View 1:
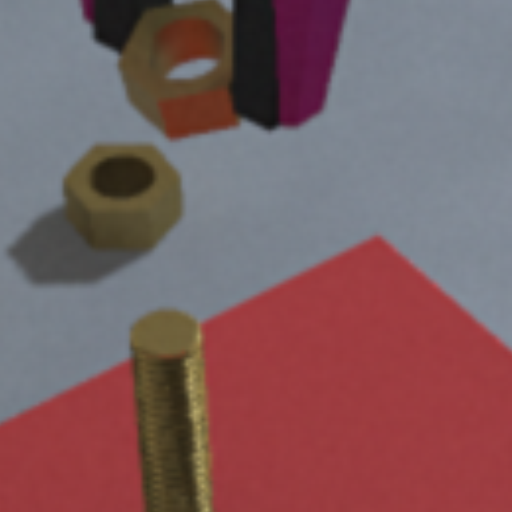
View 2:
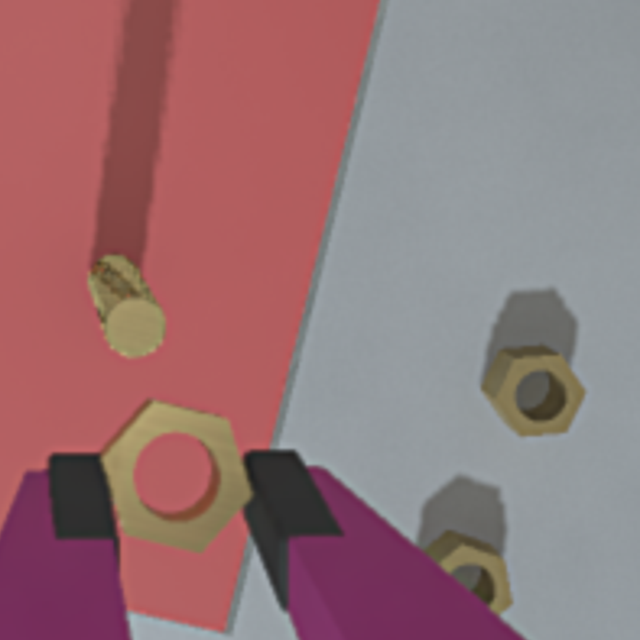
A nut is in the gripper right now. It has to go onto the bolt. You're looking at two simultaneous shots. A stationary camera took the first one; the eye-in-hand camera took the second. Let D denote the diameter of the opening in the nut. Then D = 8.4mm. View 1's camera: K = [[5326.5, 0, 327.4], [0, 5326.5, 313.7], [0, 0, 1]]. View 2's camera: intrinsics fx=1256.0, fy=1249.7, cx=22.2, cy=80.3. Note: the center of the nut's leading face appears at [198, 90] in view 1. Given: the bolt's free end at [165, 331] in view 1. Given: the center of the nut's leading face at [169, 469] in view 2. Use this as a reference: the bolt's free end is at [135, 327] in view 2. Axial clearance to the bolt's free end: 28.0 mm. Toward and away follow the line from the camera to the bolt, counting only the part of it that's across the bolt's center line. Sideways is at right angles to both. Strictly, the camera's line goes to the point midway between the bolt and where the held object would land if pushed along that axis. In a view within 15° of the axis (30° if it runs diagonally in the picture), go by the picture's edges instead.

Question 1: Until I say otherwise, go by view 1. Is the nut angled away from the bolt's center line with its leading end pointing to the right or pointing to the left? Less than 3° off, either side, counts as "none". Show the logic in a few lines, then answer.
Leading end at [198, 90]
10 mm back along its center line: [180, 28]
If it were straight, that would be at [193, 15]
The difference has a component of 14.1 px to the left
At about 9.61 px/mm, that's 14.1 / 9.61 = 1.5 mm
Its rear end leans asin(1.5 / 10) = 9° that way, so its leading end points to the right
Answer: right

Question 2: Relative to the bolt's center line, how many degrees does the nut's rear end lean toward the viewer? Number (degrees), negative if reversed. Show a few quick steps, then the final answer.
Leading end at [198, 90]
10 mm back along its center line: [180, 28]
If it were straight, that would be at [193, 15]
The difference has a component of 10.2 px toward the viewer
At about 5.98 px/mm, that's 10.2 / 5.98 = 1.7 mm
Its rear end leans asin(1.7 / 10) = 10° that way, so its leading end points away from the viewer
Answer: 10

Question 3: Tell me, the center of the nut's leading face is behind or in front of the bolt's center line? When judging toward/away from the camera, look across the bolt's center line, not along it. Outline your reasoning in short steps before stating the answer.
View 1: leading end at [198, 90], bolt at [165, 331]
View 2: leading end at [169, 469], bolt at [135, 327]
Let g be the gap along the axis, d the offset away from view 1's camera, and s the offset to the right in view 1
s ≈ 5.2 mm
In view 1 it looks 25.1 mm out along the axis: 0.75 g + 0.67 d = 25.1
In view 2 it looks 14.4 mm out along the axis: 0.24 g + 0.9 d + 0.35 s = 14.4
Solving: g = 27.5 mm, d = 6.6 mm
Answer: behind

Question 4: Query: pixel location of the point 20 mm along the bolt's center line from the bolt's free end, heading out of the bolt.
[155, 190]

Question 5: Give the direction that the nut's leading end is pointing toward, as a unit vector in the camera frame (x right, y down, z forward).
[0.17, 0.60, 0.78]

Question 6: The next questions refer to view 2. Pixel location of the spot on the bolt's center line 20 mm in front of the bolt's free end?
[153, 369]

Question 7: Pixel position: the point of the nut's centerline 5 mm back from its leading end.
[174, 474]

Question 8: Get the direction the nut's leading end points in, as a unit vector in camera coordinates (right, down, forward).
[0.01, 0.19, 0.98]

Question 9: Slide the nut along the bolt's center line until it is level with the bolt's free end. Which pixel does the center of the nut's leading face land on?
[141, 392]

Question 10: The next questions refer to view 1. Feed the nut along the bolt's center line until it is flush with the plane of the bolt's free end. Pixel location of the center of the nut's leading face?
[210, 289]

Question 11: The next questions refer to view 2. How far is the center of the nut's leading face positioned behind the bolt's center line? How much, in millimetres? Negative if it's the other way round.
7.9

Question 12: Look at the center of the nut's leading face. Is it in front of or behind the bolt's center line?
behind

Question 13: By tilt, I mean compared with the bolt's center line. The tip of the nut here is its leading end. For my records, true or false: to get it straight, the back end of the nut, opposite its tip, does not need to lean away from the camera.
False
